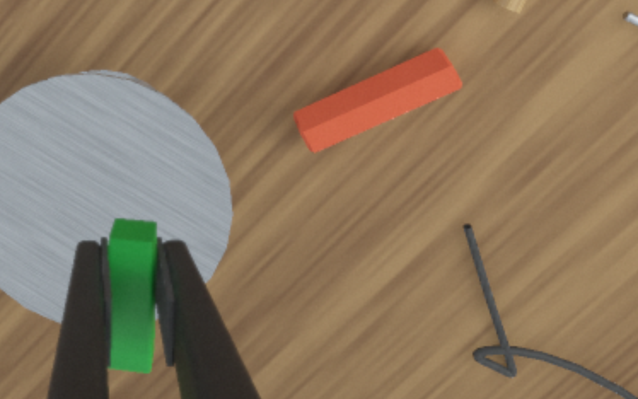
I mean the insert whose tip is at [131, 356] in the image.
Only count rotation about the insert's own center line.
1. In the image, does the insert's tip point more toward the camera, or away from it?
Away
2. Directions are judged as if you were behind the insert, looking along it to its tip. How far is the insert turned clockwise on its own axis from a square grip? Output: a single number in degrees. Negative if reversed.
11.5
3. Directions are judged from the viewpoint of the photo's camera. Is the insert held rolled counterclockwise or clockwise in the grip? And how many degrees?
Clockwise, 11.5 degrees
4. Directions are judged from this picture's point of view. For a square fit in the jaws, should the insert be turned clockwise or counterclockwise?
Counterclockwise
